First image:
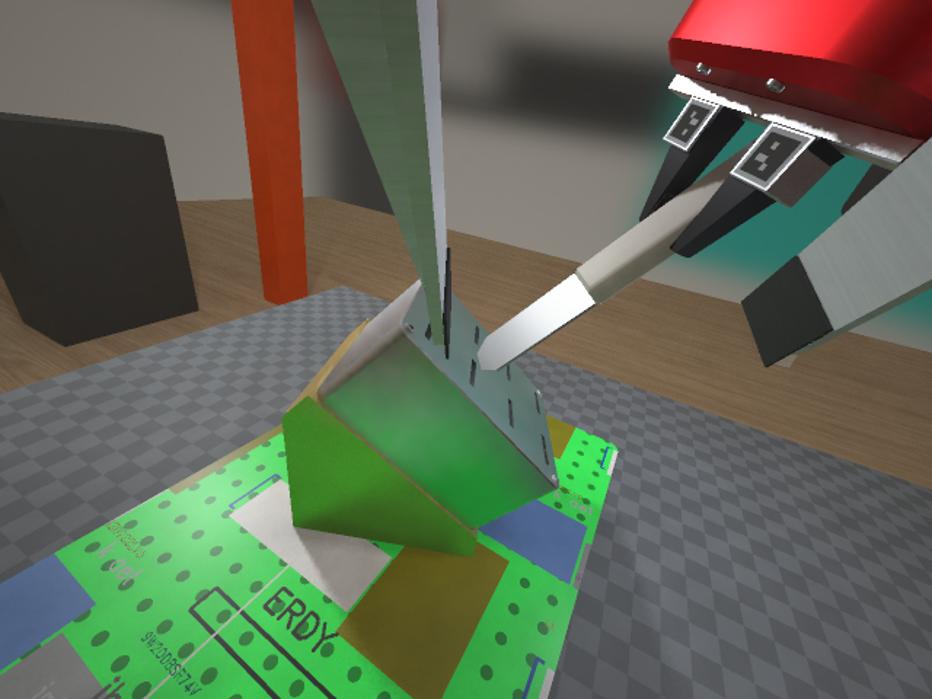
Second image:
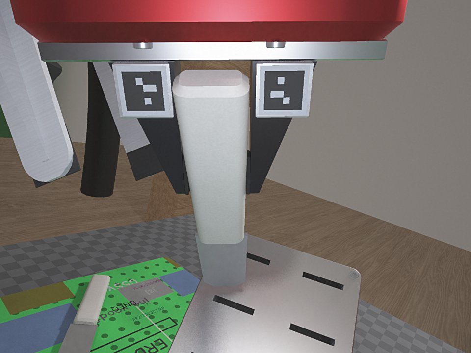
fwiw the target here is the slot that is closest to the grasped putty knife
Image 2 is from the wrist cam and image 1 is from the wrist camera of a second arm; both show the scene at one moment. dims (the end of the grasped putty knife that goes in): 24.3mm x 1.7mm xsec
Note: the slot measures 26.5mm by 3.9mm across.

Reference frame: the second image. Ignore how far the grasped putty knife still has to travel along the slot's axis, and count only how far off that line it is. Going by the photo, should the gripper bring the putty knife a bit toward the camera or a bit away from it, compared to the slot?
A bit toward the camera, 8 mm.
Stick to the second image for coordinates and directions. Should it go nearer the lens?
Yes
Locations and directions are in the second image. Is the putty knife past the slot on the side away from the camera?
Yes
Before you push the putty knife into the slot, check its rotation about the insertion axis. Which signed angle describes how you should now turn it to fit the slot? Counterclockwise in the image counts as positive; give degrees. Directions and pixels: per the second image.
-21°
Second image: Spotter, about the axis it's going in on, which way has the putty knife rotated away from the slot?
Counterclockwise
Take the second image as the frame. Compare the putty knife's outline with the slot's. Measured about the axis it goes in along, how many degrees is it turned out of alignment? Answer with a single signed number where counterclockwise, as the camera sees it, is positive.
+21 degrees
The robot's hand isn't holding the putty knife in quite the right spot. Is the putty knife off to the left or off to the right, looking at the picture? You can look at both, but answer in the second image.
It's off to the left.
